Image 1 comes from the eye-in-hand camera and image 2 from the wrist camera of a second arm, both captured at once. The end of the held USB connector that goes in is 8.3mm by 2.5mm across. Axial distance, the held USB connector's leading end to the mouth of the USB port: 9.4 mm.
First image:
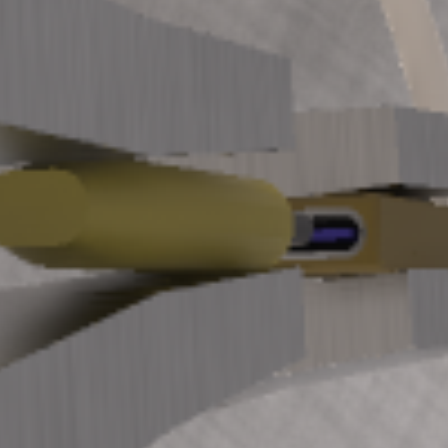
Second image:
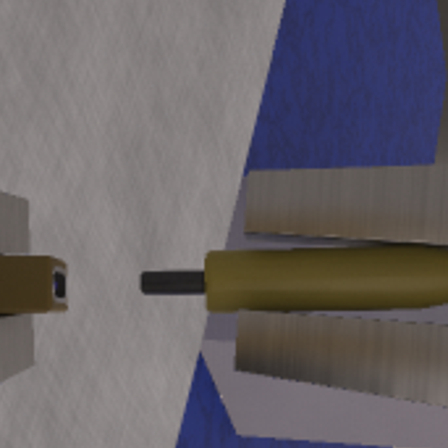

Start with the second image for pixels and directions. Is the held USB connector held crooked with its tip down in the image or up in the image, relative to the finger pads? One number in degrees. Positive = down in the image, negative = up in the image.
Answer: 5.2

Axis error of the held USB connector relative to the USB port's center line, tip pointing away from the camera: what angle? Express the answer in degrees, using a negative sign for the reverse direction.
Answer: -0.2

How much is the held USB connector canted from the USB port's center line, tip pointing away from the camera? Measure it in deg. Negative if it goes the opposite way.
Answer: -0.2

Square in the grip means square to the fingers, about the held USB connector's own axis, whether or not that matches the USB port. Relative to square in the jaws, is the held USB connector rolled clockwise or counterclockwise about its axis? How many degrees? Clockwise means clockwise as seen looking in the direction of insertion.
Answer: 0.0°
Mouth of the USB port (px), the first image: (308, 234)
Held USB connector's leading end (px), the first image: (263, 230)
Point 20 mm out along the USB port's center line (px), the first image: (203, 224)
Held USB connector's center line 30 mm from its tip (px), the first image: (76, 212)
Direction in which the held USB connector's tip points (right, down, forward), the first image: [0.35, 0.04, 0.94]
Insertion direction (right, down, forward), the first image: [0.35, 0.04, 0.94]
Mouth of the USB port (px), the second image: (59, 284)
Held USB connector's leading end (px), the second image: (143, 283)
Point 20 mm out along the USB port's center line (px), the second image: (239, 281)
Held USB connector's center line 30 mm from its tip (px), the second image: (421, 278)
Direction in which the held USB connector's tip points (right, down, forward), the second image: [-0.99, 0.02, 0.14]
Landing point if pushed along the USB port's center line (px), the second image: (59, 285)
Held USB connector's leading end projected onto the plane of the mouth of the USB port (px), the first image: (309, 235)

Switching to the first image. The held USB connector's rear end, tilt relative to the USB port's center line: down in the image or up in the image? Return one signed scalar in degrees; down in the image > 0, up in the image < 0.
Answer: 0.0

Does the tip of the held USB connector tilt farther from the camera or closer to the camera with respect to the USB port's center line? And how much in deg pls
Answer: Farther, 0.2°

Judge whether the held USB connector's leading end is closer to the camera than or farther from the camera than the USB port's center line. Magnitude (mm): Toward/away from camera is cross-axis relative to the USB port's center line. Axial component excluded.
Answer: Closer, 0.1 mm
